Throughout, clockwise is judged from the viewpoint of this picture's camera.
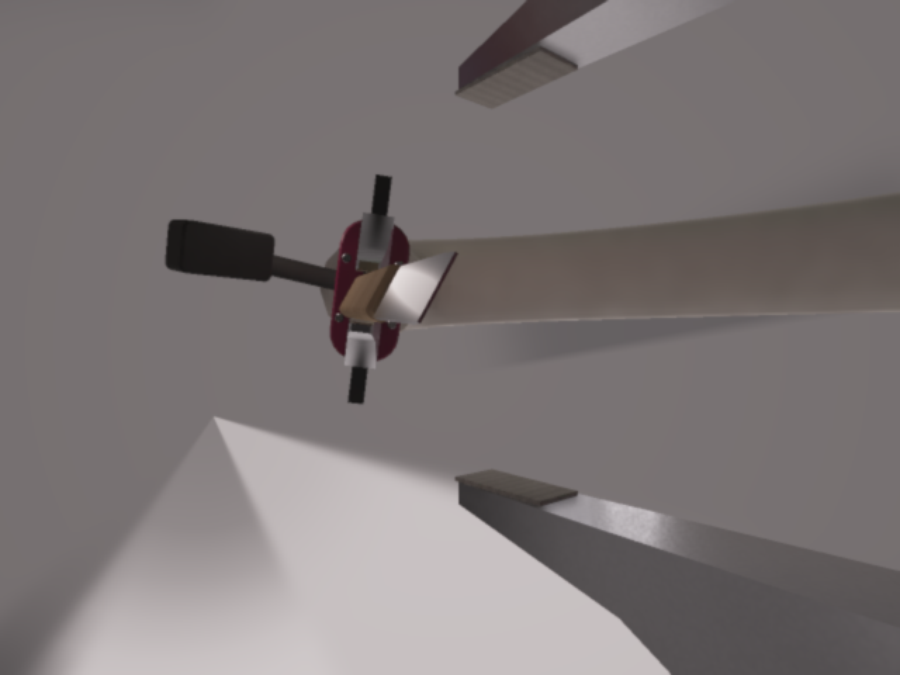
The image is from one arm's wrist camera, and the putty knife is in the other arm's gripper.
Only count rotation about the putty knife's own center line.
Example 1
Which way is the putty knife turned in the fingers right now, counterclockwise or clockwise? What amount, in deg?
22 degrees clockwise
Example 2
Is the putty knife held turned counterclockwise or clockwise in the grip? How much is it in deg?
22 degrees clockwise
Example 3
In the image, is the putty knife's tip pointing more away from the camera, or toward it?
Toward
